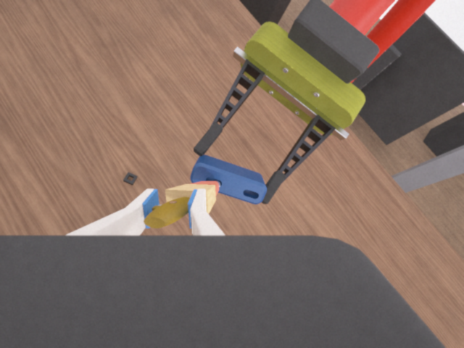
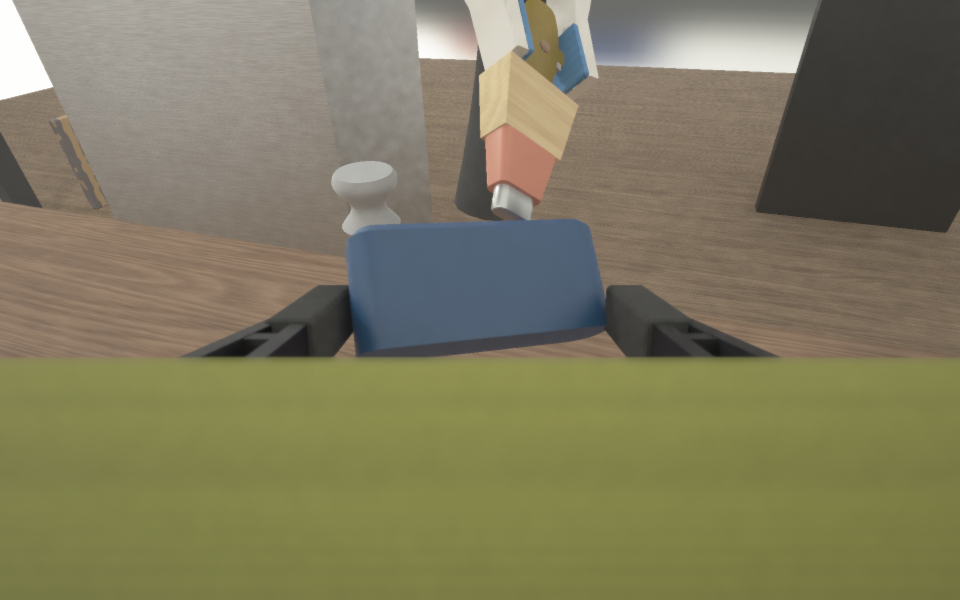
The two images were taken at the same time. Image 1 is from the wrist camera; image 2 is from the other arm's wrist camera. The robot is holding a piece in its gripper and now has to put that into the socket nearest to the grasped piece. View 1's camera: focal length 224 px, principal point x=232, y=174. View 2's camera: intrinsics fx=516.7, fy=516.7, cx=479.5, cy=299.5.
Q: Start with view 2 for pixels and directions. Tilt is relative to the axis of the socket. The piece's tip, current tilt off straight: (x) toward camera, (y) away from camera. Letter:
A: x
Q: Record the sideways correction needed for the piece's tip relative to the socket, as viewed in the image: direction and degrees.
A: Right, 17°
